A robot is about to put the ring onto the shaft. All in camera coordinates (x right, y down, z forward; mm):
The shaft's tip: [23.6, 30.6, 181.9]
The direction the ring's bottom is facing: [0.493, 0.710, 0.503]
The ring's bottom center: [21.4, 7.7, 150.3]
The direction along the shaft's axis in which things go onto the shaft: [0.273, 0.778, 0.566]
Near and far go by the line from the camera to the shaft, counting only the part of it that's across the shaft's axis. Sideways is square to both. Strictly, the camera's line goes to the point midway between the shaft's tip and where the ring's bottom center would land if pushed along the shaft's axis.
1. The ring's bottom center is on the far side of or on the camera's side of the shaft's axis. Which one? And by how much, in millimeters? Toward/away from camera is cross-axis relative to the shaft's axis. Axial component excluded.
camera's side, 12.7 mm

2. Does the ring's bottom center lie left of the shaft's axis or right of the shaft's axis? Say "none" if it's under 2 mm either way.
right

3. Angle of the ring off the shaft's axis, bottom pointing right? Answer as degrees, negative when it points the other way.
14

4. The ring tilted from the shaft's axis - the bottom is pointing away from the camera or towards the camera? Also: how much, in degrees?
towards, 2°
